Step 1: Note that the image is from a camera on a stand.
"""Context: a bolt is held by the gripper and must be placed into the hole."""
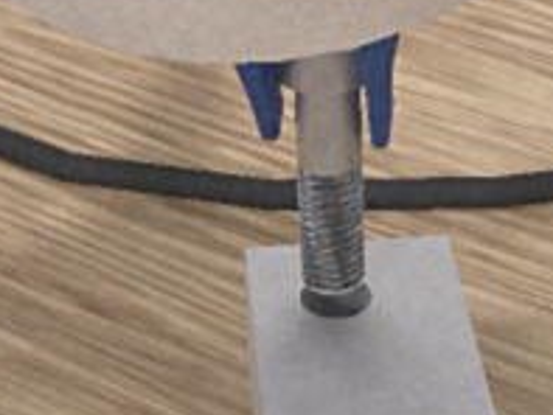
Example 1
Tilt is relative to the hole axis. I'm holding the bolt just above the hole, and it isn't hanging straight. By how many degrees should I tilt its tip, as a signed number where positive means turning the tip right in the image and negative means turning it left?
-1.7°

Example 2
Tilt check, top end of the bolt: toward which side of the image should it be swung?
Right

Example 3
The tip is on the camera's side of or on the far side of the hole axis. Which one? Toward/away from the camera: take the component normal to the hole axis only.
Far side

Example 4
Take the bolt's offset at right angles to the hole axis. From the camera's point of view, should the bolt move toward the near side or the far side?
Toward the near side.

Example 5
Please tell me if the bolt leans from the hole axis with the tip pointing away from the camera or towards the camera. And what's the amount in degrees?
Towards, 4.1 deg

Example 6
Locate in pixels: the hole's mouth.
x=335, y=296

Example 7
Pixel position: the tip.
x=333, y=278

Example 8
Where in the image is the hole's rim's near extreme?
x=335, y=318

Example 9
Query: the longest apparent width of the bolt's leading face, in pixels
62 px

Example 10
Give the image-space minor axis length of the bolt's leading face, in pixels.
33 px

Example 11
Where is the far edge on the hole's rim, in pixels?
x=335, y=275

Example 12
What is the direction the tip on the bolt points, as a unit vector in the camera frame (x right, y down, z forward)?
[0.09, 0.81, 0.58]

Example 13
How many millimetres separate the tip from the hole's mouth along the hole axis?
2.1 mm

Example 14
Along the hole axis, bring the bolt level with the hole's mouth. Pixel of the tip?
x=333, y=292
